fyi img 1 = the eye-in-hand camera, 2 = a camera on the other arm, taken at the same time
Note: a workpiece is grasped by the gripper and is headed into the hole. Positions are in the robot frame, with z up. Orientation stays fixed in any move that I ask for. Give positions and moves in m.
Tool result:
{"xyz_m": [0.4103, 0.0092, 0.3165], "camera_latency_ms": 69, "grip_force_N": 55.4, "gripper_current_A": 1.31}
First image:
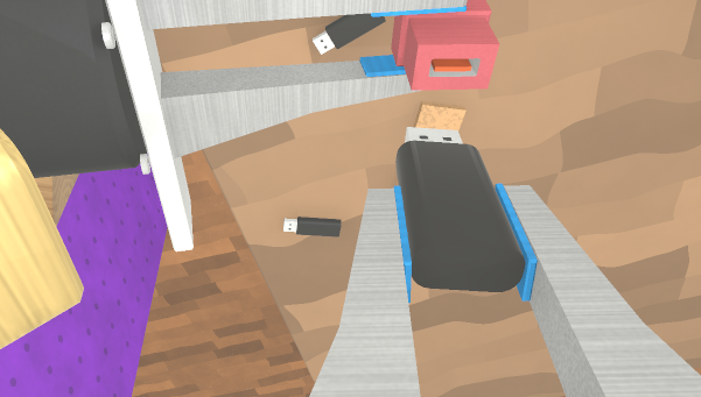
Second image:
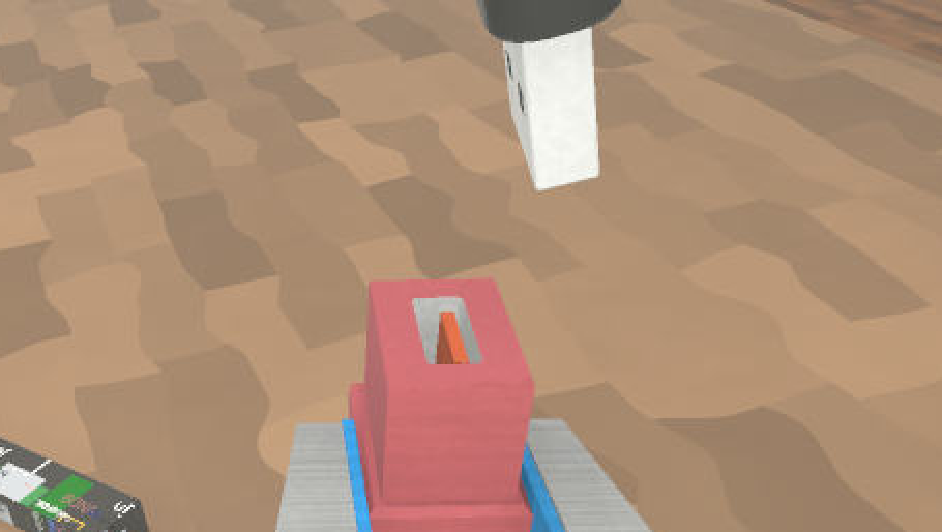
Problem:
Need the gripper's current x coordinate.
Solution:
0.4103 m
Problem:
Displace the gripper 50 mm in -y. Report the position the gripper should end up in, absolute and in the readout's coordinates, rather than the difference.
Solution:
[0.4103, -0.0408, 0.3165]
